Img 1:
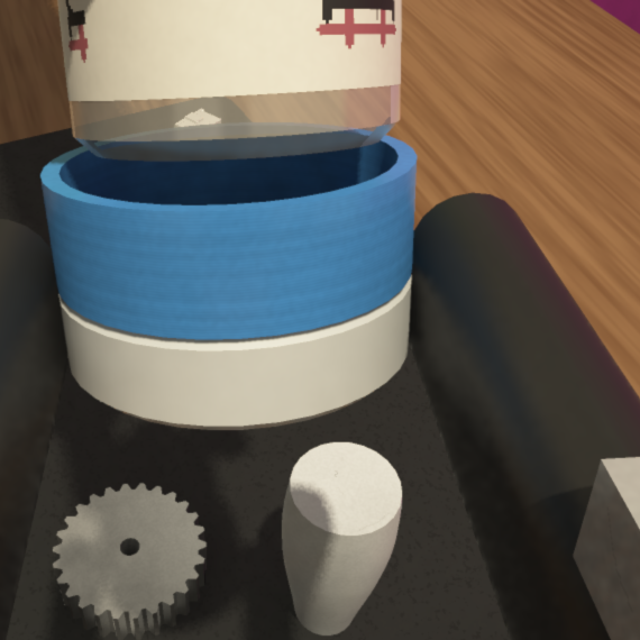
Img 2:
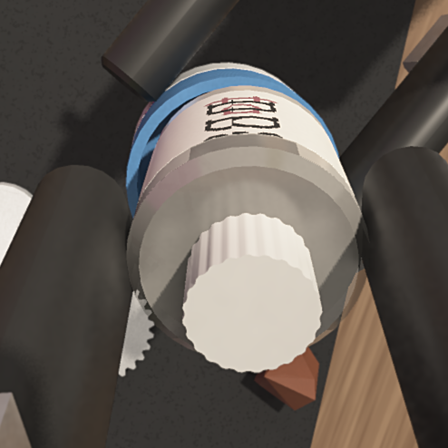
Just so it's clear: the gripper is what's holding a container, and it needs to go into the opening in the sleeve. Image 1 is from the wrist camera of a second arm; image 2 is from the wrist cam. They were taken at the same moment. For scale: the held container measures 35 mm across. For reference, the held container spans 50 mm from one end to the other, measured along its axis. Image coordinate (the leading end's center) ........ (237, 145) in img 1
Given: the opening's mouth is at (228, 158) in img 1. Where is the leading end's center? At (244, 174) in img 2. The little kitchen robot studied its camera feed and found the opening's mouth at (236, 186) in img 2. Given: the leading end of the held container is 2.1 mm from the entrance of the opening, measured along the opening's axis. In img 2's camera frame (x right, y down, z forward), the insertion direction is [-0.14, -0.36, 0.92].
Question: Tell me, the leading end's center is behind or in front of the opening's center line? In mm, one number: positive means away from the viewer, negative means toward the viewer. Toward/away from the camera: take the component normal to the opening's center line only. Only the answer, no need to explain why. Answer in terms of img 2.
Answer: -2
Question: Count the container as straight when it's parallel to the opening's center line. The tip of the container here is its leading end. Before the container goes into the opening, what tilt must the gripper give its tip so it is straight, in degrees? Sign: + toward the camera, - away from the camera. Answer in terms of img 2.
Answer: -4°
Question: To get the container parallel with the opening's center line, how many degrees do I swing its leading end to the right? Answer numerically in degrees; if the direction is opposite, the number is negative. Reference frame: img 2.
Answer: -6
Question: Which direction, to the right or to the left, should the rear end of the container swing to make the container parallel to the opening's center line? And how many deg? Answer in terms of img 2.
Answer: Right, 6°
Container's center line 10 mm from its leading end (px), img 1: (232, 48)
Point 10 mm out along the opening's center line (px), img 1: (223, 66)
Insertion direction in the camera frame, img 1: [0.04, 0.90, 0.42]
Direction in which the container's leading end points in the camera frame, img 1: [0.05, 0.95, 0.30]
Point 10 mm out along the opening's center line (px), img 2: (241, 202)
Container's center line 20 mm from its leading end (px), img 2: (246, 217)
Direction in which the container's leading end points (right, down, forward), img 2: [-0.05, -0.45, 0.89]
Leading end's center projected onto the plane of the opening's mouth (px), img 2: (242, 171)
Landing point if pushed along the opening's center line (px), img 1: (238, 164)
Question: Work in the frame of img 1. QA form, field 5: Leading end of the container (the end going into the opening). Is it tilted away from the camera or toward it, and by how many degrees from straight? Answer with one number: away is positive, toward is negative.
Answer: -7°
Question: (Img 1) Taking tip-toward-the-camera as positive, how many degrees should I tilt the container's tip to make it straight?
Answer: -7 degrees
